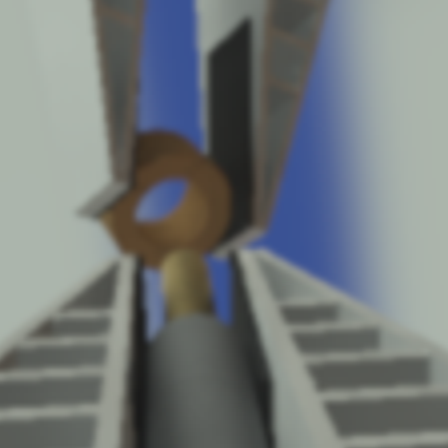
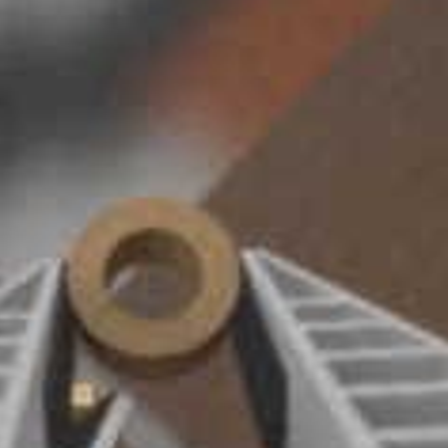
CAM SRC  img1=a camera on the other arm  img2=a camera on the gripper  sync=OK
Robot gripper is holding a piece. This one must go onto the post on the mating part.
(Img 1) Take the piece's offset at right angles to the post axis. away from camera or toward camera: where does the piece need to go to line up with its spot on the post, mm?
toward camera, 1 mm
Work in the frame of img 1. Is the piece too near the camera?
No
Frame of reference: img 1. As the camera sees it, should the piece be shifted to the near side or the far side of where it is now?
the near side
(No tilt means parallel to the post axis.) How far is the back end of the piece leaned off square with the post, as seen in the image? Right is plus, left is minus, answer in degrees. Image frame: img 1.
-16.4°
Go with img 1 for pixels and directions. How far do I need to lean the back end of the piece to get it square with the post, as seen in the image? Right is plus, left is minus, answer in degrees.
16.4°
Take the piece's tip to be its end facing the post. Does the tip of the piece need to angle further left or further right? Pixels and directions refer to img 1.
Further left
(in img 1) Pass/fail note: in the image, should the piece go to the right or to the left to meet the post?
To the right
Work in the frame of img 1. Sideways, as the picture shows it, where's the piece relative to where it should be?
Too far left
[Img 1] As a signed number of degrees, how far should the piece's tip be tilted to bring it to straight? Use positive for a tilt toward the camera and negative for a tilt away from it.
+13.1°
